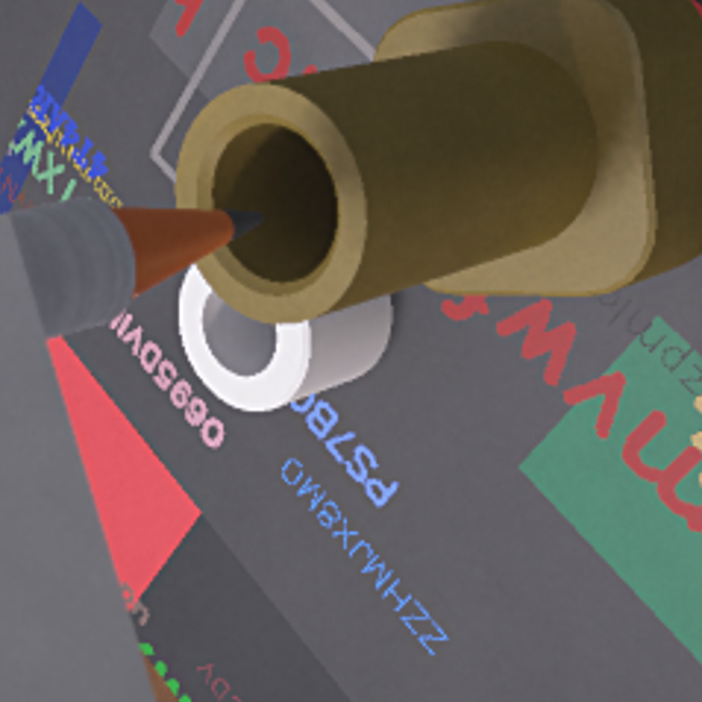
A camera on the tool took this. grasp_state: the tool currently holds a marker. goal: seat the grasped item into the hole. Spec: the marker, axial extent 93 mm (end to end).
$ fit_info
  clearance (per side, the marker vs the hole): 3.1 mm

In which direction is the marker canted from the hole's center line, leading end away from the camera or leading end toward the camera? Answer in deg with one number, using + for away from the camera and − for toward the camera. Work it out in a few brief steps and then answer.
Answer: Leading end at (259, 217)
30 mm back along its center line: (63, 267)
If it were straight, that would be at (63, 267)
The difference has a component of 0.0 px toward the camera
At about 6.55 px/mm, that's 0.0 / 6.55 = 0.0 mm
Its rear end leans asin(0.0 / 30) = 0° that way
Answer: 0
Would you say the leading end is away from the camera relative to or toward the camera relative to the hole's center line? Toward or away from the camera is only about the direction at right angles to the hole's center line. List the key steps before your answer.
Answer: Leading end at (259, 217), hole at (265, 205)
Gap along the axis ≈ 10.7 mm
Pushed straight in, it lands at (319, 202)
Its miss has a component of 53.6 px toward the camera
Scale that way ≈ 6.57 px/mm
Offset = 53.6 / 6.57 = 8.2 mm
Answer: toward
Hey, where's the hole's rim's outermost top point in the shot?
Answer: (245, 127)
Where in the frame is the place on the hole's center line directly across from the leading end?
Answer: (204, 220)
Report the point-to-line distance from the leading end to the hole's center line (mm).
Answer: 8.2
